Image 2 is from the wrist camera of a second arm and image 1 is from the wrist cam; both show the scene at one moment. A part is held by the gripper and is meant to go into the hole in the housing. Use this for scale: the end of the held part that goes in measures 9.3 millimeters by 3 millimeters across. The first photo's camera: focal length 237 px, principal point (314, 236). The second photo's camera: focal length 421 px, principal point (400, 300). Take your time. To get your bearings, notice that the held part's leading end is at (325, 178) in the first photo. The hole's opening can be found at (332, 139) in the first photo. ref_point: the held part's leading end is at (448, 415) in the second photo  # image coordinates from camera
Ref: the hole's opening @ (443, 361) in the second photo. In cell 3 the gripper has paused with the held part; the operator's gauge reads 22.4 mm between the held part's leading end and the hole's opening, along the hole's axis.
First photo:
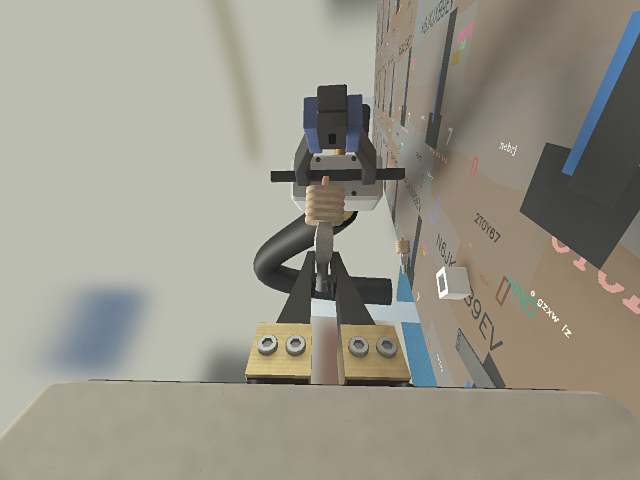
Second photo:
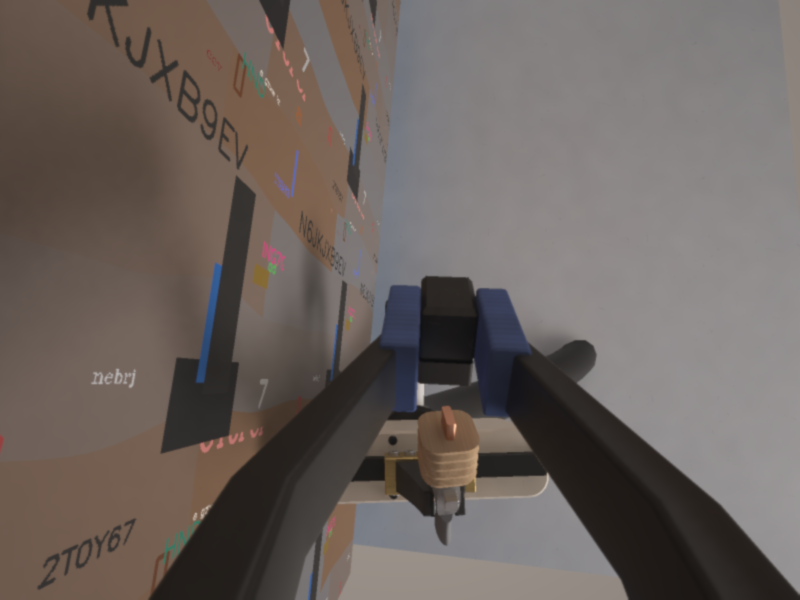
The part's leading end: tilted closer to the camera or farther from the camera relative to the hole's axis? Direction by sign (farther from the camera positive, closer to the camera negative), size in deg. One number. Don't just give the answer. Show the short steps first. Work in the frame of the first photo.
If it were straight, the part would be seen about 68° from end-on
It's seen about 70° from end-on
Its rear end leans 70 - 68 = 2° farther from the camera, so its leading end points closer to the camera
Answer: -2
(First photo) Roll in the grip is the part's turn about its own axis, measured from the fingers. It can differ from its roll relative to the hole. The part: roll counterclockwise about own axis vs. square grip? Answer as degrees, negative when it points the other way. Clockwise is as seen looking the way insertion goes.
-4
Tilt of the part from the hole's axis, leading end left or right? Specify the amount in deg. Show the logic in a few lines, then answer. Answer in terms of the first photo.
Leading end at (325, 178)
50 mm back along its center line: (322, 278)
If it were straight, that would be at (324, 278)
The difference has a component of 2.1 px left
At about 2.06 px/mm, that's 2.1 / 2.06 = 1.0 mm
Its rear end leans asin(1.0 / 50) = 1° that way, so its leading end points right
Answer: Right, 1 degree
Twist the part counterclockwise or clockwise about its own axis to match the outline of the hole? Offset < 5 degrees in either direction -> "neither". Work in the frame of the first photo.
Counterclockwise
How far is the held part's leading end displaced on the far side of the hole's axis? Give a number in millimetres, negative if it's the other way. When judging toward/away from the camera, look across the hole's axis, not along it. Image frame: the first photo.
-1.0
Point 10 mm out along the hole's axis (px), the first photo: (332, 157)
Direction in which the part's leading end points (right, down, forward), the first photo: [0.04, -0.99, 0.10]
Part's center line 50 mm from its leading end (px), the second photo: (443, 517)
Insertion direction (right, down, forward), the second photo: [0.01, -0.88, -0.48]
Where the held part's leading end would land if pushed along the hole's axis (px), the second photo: (453, 359)
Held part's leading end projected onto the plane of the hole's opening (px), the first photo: (326, 138)
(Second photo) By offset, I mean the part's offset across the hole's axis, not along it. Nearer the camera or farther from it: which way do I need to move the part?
Nearer the camera.
